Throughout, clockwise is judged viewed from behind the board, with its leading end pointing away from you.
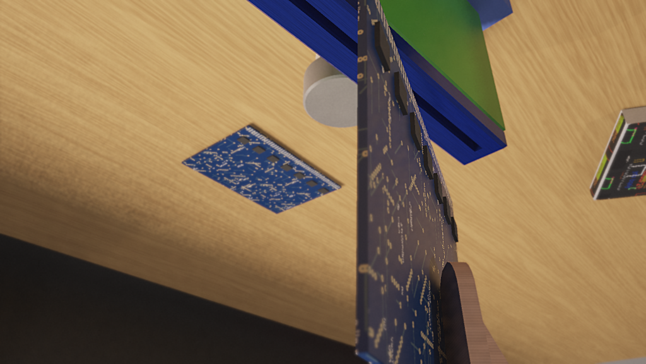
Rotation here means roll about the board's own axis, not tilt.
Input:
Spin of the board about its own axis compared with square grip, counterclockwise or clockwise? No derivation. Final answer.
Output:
counterclockwise

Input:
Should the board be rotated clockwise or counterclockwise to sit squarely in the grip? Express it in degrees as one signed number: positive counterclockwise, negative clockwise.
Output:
-21

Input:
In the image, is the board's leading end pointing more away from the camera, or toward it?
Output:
away
